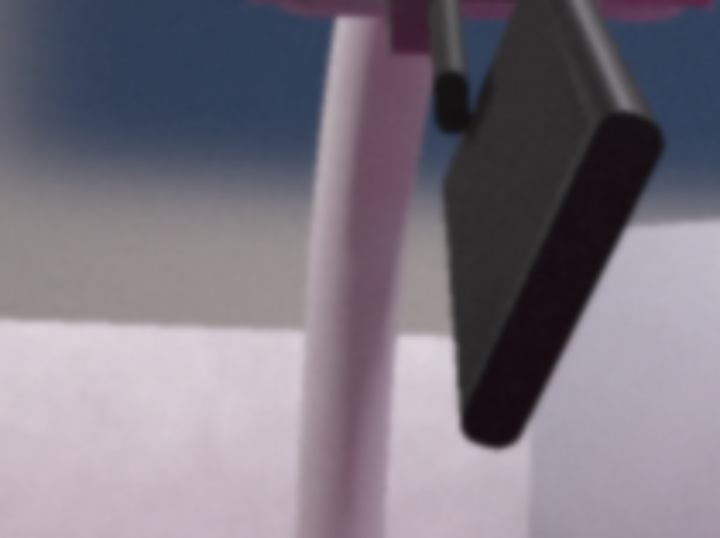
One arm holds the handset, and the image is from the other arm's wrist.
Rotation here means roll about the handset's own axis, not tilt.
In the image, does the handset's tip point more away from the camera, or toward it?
Toward
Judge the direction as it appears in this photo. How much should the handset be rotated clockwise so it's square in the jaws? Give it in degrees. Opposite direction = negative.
-24
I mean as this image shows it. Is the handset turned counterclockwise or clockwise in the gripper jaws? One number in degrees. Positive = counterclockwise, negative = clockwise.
-24
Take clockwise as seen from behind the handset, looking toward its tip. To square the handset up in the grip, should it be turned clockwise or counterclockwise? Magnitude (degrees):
Clockwise, 24°
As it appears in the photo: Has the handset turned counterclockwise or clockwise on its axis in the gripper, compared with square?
Clockwise
